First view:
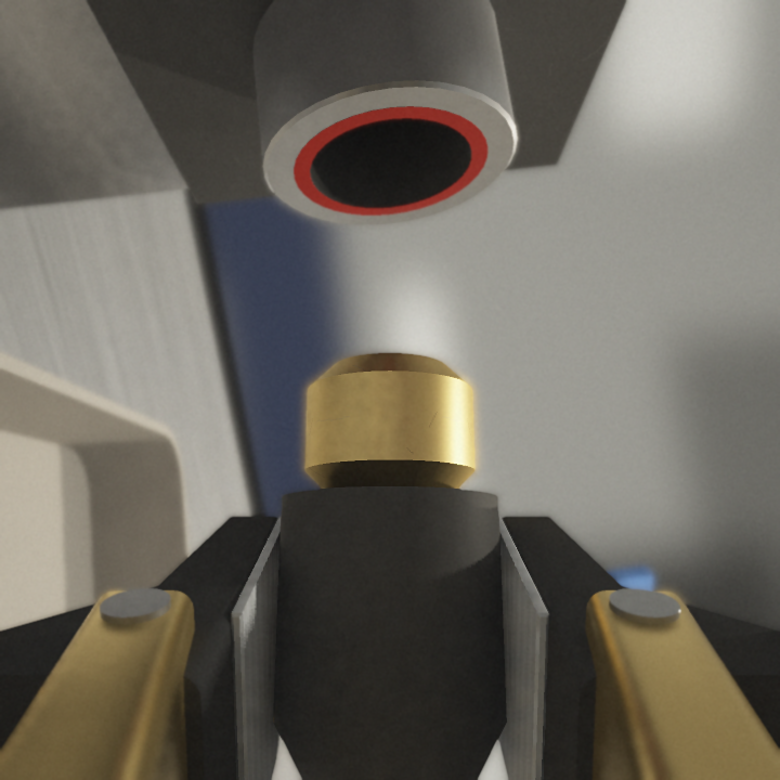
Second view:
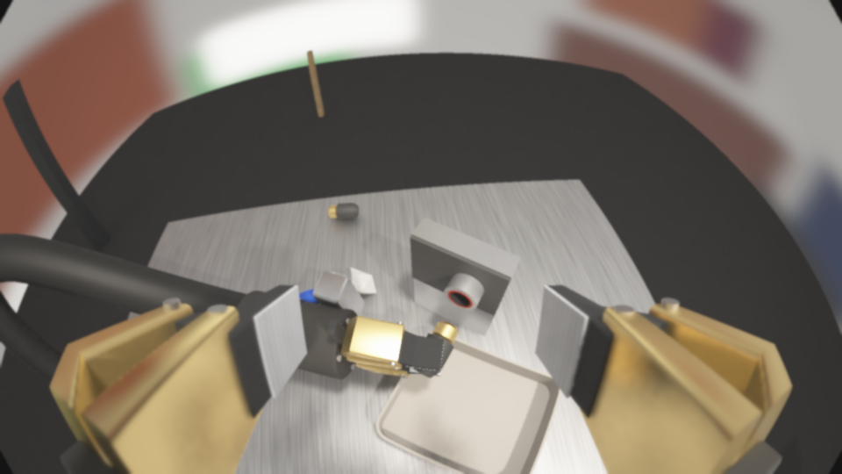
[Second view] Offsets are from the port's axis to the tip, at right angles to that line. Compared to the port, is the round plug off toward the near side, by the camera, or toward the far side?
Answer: Toward the far side, 3 mm.
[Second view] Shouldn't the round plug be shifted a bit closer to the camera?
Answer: Yes
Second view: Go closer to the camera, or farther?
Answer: Closer.
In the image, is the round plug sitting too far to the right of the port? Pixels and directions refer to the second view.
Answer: Yes
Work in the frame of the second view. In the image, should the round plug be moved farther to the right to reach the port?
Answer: No
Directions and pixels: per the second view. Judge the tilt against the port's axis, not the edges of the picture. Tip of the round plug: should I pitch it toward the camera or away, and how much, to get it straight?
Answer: Away, 7°
